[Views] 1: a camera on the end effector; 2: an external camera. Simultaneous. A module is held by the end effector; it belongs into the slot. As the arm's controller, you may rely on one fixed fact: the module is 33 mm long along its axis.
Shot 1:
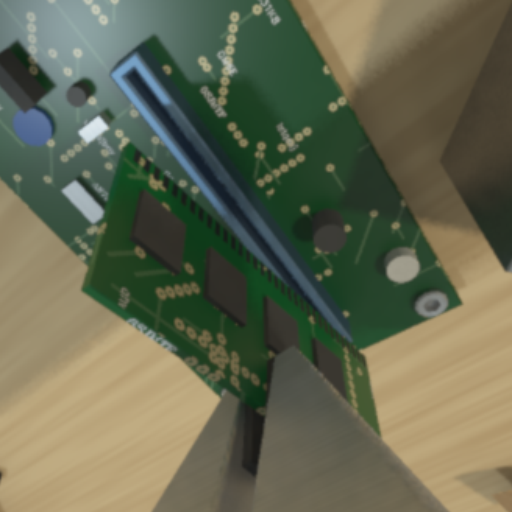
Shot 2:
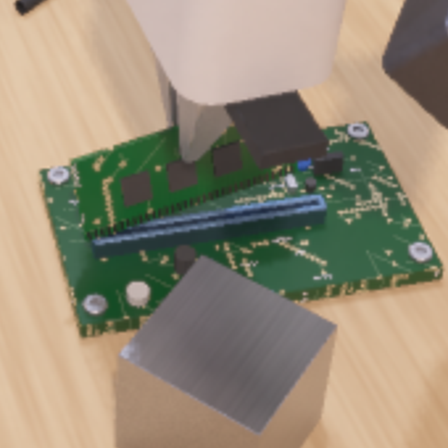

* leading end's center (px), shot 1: [264, 268]
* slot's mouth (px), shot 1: [248, 228]
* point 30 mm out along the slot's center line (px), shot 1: [242, 327]
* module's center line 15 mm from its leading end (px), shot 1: [267, 327]
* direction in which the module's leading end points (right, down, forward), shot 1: [0.01, -0.72, 0.70]
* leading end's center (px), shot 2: [192, 205]
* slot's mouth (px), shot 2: [209, 217]
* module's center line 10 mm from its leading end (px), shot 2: [189, 181]
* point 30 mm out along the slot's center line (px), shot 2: [216, 146]
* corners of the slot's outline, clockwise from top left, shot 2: [101, 232], [314, 199], [316, 204], [103, 237]
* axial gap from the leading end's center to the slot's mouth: 7 mm
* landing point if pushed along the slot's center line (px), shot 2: [191, 220]
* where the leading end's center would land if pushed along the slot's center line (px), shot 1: [264, 250]
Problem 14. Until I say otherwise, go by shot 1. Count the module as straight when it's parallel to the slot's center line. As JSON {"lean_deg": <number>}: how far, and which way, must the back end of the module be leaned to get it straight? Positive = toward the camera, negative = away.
{"lean_deg": 7.9}
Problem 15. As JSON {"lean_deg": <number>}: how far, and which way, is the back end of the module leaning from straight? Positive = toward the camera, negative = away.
{"lean_deg": -7.9}
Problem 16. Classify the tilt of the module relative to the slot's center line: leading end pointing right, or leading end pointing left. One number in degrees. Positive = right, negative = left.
-2.3
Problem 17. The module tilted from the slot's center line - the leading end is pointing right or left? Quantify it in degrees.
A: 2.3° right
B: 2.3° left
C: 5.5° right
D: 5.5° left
B
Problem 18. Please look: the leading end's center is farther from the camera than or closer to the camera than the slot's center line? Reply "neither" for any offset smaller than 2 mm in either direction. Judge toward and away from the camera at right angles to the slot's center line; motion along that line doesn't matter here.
farther
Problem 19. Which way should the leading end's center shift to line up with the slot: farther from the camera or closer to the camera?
closer
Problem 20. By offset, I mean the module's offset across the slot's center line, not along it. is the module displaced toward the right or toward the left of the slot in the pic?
toward the right
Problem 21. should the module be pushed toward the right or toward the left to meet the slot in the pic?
toward the left
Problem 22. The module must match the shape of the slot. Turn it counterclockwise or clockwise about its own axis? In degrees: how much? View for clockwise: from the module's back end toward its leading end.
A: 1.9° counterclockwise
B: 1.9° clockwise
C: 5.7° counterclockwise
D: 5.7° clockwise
D
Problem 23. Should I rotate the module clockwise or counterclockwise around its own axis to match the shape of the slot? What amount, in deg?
5.7° clockwise
